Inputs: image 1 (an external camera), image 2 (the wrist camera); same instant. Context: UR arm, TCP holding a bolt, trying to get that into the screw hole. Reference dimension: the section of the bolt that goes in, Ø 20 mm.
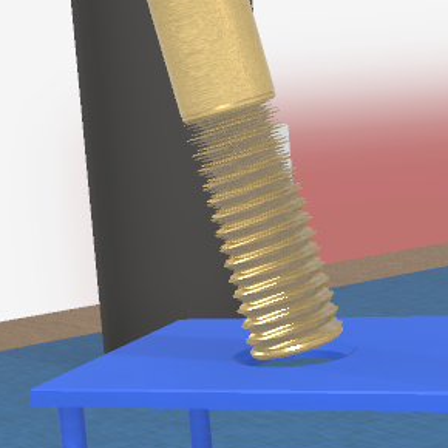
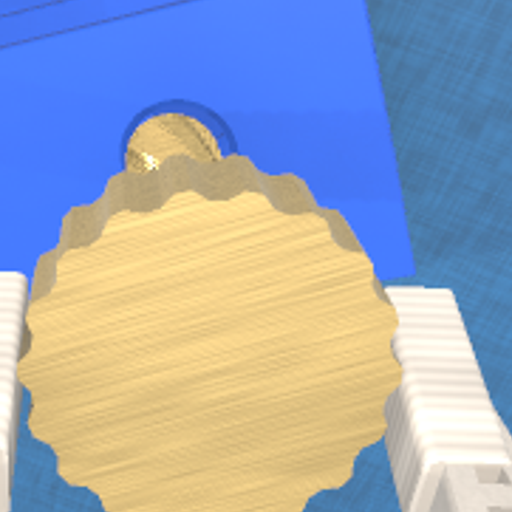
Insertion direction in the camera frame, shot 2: [0.15, -0.47, 0.87]
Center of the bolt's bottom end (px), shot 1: (297, 344)
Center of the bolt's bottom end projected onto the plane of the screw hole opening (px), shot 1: (298, 353)
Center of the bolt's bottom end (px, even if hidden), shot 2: (172, 157)
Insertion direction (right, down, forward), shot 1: [0.08, 0.99, 0.07]
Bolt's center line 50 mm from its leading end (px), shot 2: (186, 237)
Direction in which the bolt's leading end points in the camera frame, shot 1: [0.28, 0.96, 0.07]

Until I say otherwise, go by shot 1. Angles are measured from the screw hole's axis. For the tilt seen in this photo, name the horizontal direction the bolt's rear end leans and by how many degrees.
Left, 11°

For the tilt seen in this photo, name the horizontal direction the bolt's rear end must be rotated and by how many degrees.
Right, 11°
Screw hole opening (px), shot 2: (178, 156)

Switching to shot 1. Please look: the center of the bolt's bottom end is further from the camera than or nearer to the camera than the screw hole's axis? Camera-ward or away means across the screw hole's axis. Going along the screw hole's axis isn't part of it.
Nearer

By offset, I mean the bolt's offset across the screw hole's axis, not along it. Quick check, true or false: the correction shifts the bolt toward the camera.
False
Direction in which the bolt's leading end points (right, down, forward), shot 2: [0.00, -0.36, 0.93]
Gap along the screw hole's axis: 1.9 mm
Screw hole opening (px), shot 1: (294, 353)
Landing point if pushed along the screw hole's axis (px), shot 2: (173, 154)
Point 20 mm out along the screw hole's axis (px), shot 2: (167, 194)
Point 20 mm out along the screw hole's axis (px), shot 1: (286, 254)

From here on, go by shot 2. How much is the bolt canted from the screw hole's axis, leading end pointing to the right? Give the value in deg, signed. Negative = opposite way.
-7

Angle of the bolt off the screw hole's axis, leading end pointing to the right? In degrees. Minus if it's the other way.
-7
